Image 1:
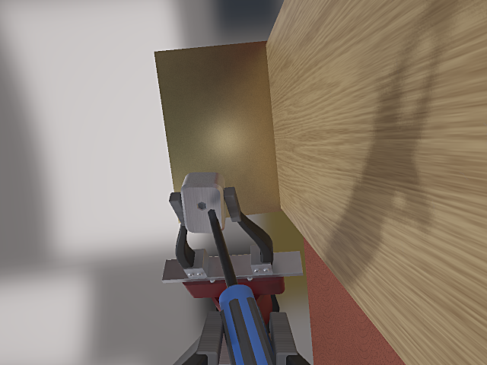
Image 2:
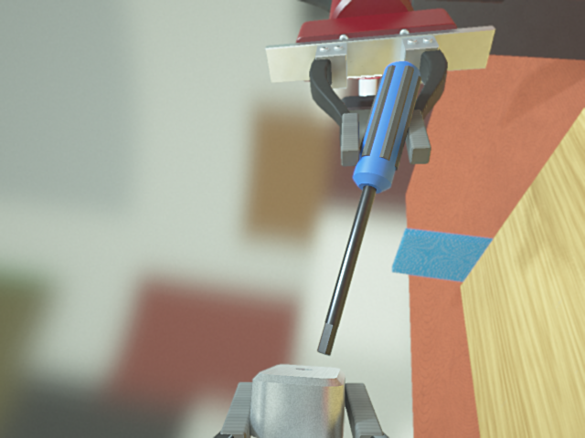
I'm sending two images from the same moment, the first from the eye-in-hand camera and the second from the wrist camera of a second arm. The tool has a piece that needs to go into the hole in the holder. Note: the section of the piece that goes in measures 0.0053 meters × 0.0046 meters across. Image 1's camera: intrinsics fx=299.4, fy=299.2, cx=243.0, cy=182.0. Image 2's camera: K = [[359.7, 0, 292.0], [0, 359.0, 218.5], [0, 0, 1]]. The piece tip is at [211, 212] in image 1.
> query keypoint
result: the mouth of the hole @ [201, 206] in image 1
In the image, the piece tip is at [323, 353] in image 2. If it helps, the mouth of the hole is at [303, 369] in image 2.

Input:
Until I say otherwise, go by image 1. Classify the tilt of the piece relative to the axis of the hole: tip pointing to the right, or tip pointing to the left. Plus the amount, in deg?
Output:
left, 15°
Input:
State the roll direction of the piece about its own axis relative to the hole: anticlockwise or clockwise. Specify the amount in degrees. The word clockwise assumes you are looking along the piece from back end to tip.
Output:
Hard to tell from this view: somewhere between 4° clockwise and 31° anticlockwise. A closer look or another angle would help.
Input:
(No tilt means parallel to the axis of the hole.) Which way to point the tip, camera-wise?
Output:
Toward the camera.
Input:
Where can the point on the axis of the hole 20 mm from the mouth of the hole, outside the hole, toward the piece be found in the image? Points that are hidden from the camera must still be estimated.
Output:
[197, 226]
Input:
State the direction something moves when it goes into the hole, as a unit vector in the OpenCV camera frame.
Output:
[0.01, -0.51, 0.86]
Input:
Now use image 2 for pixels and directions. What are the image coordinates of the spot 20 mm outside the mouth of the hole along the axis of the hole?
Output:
[305, 309]
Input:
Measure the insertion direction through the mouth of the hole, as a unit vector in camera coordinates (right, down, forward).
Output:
[-0.05, 0.95, -0.30]
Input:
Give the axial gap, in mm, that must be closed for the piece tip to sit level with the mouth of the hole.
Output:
5.3 mm
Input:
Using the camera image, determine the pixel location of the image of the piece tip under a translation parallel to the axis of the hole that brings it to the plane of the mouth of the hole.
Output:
[323, 370]
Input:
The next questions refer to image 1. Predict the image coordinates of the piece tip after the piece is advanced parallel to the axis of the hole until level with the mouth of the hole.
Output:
[212, 207]
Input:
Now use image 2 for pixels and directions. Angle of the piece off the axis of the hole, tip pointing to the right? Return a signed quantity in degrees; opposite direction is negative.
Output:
-15
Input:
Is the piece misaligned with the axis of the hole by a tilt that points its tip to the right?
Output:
no
